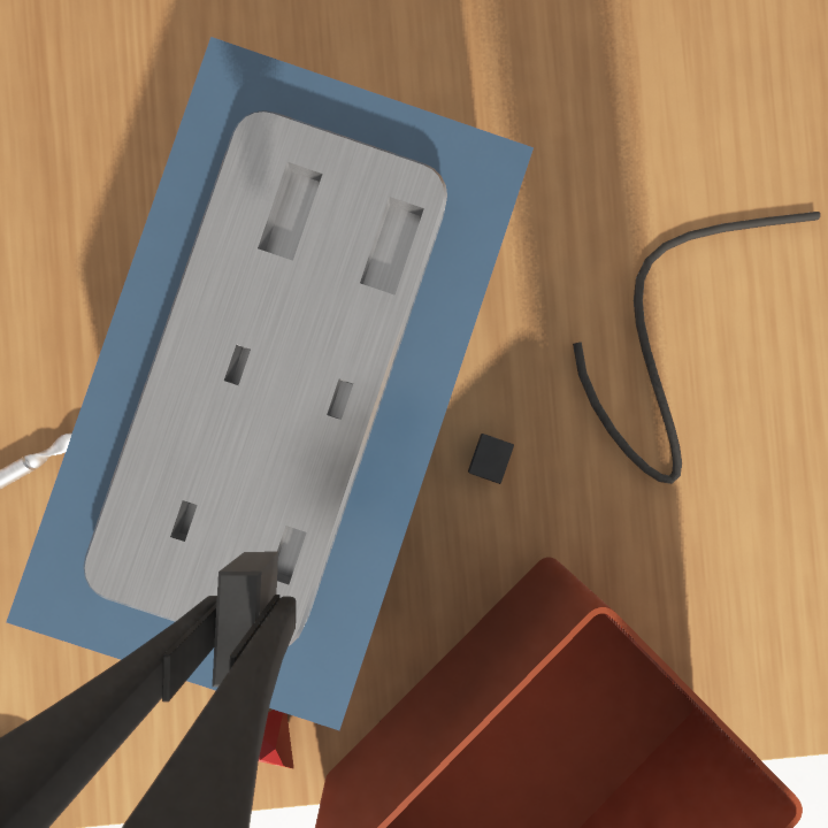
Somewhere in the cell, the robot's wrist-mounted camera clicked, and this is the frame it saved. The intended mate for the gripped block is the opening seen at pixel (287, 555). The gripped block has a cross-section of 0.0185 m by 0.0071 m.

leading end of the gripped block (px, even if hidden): (259, 595)
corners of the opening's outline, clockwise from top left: (285, 525), (306, 532), (289, 584), (267, 577)
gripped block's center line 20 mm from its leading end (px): (240, 623)
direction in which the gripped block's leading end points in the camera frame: [-0.14, 0.12, 0.98]
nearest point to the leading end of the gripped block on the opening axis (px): (212, 640)
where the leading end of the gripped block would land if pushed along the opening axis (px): (315, 528)

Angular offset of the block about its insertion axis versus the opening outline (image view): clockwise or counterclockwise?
counterclockwise

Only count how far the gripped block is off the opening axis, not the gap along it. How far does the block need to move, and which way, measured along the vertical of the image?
9 mm toward the bottom

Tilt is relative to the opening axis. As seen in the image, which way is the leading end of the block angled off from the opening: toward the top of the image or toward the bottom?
bottom

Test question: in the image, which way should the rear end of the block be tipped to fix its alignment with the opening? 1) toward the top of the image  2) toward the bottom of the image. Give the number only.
2

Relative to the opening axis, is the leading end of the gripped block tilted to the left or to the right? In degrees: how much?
left, 7 deg

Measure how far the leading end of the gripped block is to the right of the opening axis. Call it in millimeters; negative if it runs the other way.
10
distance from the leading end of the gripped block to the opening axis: 14 mm
